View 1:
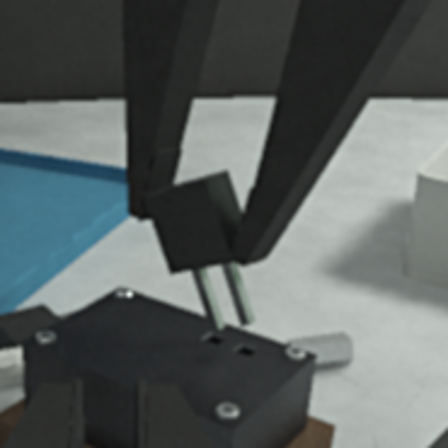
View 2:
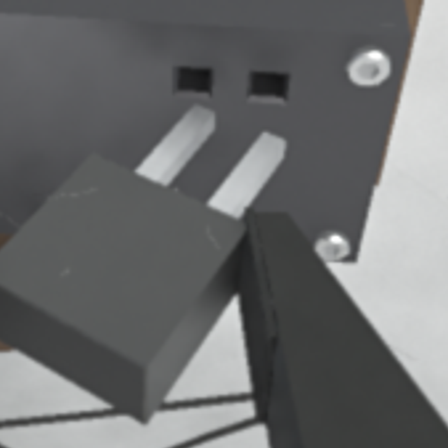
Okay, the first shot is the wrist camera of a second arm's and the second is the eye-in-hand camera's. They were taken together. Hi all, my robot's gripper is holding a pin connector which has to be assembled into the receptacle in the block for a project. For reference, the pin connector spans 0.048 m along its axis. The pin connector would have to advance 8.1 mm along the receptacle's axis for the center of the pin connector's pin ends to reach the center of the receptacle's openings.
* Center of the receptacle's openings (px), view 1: [230, 343]
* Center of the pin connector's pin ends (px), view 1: [233, 326]
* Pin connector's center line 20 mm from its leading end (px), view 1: [213, 267]
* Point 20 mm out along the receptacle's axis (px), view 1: [234, 288]
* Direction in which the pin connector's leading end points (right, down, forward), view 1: [0.34, 0.93, 0.16]
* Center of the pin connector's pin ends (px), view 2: [238, 130]
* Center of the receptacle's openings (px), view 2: [230, 85]
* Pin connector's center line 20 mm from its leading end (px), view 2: [173, 210]
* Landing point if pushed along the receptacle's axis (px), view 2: [239, 96]
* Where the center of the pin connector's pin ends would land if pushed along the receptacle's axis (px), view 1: [231, 348]
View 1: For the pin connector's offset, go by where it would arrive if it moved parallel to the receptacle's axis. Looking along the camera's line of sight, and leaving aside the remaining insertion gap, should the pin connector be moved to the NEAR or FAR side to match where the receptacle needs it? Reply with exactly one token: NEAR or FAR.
FAR
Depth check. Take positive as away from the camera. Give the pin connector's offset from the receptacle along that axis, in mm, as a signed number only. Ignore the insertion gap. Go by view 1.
-3
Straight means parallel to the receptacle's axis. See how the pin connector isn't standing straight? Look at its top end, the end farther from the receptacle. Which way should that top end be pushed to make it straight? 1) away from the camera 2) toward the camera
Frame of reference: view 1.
2
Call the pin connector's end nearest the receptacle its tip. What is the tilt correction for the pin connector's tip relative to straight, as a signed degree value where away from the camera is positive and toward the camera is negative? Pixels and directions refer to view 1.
+13°
